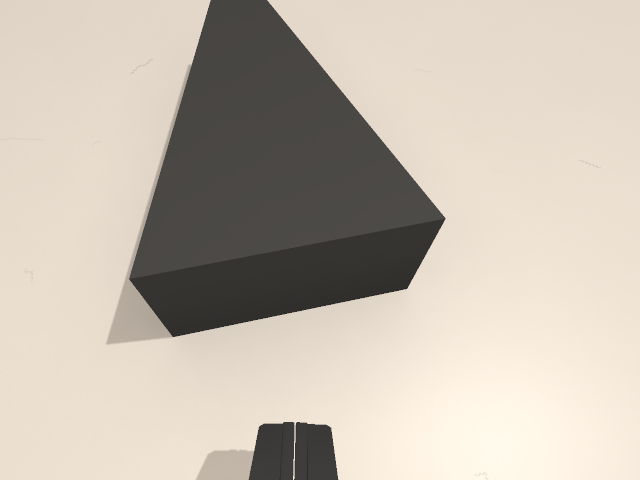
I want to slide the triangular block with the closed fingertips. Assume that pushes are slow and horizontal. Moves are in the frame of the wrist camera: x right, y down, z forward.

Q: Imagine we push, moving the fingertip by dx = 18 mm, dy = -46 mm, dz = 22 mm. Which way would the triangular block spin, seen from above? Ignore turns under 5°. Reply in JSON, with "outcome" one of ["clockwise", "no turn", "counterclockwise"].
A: {"outcome": "counterclockwise"}

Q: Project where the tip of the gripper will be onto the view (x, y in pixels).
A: (378, 206)

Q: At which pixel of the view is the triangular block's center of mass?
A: (270, 180)

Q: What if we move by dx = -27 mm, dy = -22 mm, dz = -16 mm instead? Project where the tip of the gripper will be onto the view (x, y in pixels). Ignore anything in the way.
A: (125, 336)

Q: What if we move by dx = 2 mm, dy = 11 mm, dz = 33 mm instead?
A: (310, 433)

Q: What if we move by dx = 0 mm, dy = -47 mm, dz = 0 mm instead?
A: (294, 192)

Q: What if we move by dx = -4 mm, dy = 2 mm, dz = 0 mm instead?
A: (273, 446)
